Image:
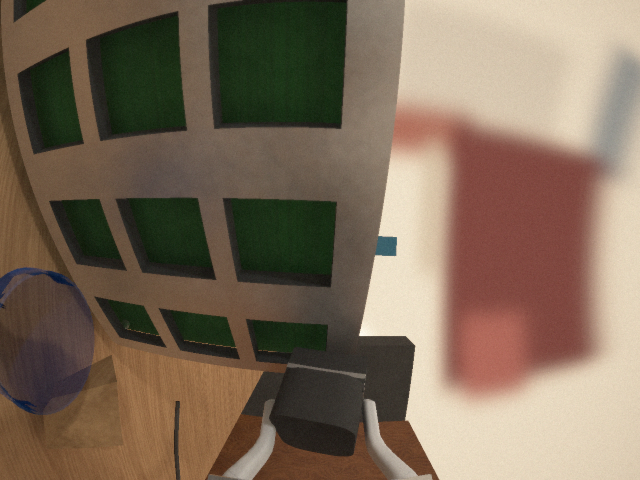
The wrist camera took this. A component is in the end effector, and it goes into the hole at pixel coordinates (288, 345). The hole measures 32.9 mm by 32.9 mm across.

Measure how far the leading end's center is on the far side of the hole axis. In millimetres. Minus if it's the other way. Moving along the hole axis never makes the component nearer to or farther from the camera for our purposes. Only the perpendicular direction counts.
11.9
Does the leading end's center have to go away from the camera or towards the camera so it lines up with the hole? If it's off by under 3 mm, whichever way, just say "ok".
Towards
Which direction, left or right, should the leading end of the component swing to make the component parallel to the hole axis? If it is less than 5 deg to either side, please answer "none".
Left
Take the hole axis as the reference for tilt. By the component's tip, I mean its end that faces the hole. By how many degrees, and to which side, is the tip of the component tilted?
11° to the right
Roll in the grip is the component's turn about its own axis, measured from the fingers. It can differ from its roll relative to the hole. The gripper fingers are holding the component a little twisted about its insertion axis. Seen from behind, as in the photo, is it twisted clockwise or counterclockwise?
Counterclockwise
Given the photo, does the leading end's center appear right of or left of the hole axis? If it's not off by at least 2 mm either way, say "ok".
Right
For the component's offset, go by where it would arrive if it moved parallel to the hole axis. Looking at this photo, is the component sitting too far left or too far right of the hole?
It's sitting too far right.
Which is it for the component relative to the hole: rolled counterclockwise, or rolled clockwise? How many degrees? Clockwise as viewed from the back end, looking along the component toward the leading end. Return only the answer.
Counterclockwise, 6 deg
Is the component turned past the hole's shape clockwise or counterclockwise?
counterclockwise
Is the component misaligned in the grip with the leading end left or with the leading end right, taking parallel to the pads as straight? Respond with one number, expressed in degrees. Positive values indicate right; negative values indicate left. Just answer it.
13
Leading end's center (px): (332, 369)
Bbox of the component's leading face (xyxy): [296, 346, 366, 388]
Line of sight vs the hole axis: 56 deg
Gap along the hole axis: 4.0 mm
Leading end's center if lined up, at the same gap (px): (287, 353)
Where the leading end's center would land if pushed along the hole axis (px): (332, 362)
